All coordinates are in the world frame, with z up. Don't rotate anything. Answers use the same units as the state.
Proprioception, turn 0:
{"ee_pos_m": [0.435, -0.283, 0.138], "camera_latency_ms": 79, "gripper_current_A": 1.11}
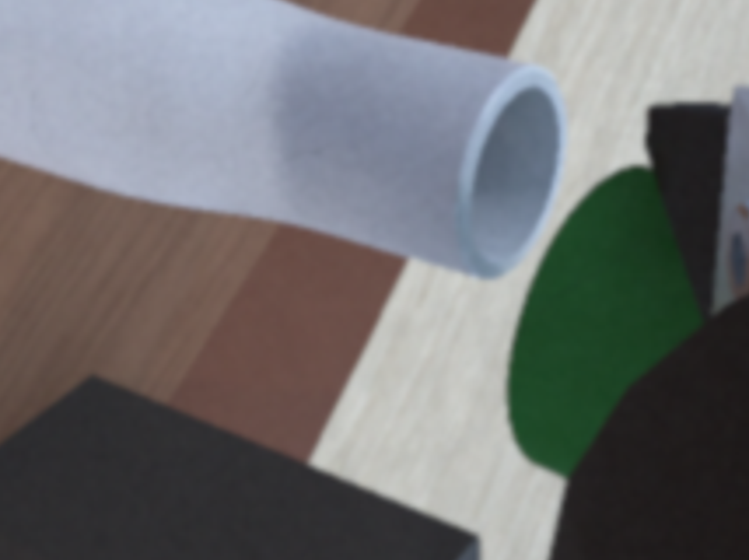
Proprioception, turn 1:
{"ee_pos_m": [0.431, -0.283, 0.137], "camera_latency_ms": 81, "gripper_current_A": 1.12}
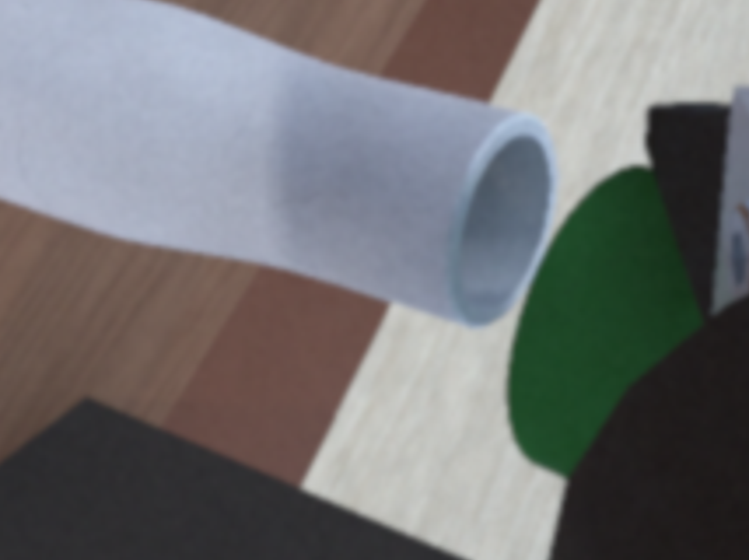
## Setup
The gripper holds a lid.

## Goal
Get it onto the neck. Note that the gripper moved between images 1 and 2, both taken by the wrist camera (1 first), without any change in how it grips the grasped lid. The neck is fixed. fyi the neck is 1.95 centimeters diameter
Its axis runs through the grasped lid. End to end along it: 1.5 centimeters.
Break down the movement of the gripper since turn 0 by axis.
[-0.004, 0.000, -0.001]
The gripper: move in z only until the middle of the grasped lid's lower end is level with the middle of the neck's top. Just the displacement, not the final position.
[0.000, 0.000, -0.012]
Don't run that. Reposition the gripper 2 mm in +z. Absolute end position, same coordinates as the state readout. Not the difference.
[0.431, -0.283, 0.139]
